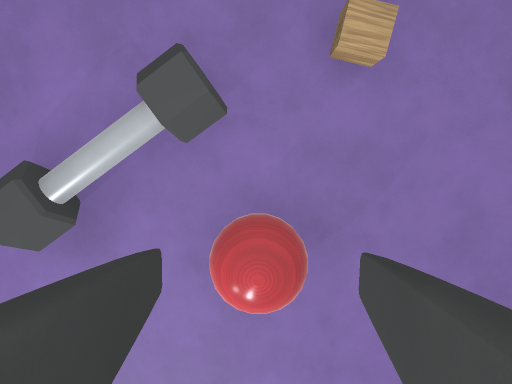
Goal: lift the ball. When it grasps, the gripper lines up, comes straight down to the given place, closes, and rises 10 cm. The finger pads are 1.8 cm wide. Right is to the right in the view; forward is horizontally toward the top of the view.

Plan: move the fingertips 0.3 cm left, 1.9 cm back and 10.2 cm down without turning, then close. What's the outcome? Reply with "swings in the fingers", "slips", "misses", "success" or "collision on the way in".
success
